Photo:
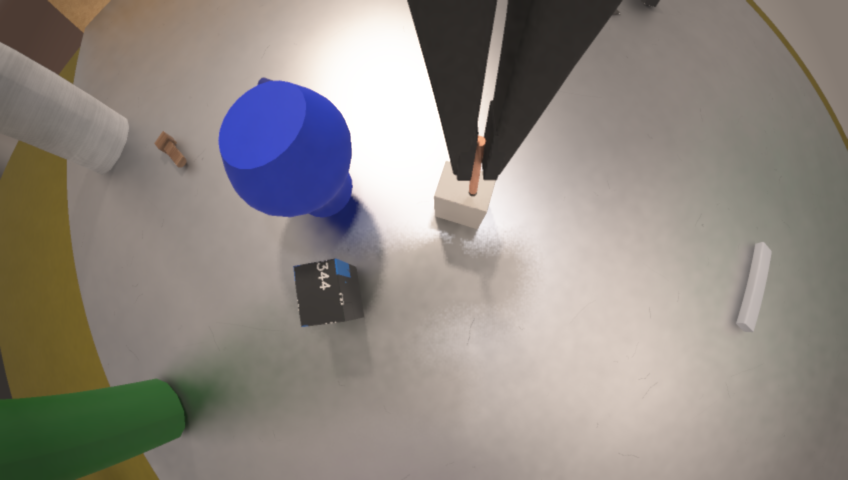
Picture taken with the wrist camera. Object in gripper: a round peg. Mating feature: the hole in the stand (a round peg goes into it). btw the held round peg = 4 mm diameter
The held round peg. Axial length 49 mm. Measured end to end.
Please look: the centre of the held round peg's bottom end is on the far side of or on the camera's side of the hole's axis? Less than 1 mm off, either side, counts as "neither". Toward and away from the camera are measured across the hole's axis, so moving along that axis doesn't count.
Camera's side
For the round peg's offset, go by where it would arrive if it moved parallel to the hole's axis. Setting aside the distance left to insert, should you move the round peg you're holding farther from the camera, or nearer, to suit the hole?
Farther
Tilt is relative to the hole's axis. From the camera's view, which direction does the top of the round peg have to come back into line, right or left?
Right
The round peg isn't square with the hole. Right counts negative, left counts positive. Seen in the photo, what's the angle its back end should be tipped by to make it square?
-3°
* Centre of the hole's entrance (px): (472, 192)
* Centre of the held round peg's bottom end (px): (473, 190)
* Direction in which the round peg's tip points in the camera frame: [0.10, 0.18, 0.98]
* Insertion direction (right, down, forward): [0.04, 0.18, 0.98]
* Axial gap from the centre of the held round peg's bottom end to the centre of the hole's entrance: 10.0 mm
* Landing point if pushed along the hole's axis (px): (470, 196)
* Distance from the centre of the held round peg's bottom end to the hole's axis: 2.5 mm
